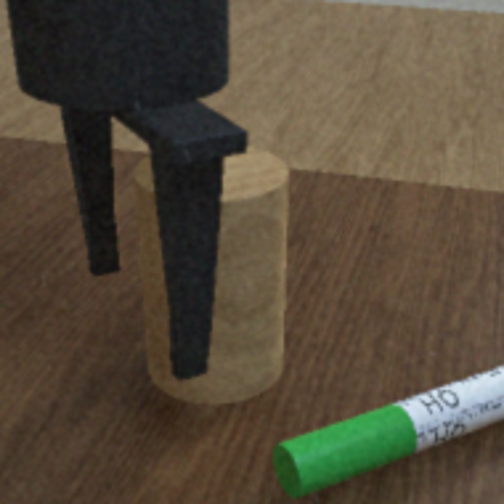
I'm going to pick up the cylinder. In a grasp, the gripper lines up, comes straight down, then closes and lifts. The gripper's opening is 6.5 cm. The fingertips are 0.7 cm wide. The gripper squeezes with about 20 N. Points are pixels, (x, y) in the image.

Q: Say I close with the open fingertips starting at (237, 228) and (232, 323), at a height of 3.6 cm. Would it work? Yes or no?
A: Yes
